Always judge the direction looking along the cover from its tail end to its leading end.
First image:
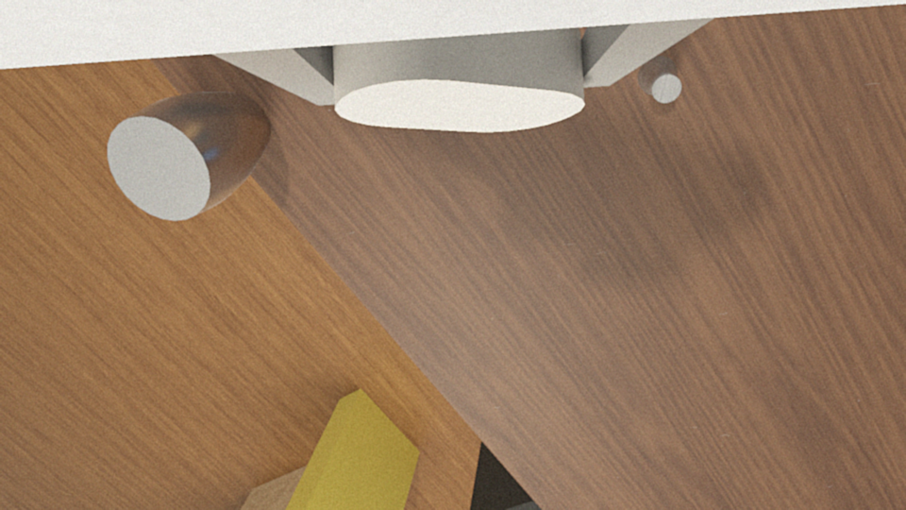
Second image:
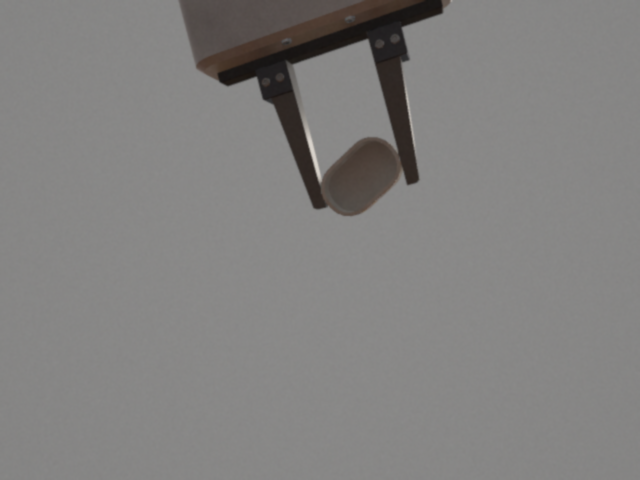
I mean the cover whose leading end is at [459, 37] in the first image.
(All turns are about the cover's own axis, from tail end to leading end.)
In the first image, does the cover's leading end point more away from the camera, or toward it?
away
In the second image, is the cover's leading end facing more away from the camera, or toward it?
toward
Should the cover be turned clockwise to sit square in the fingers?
no
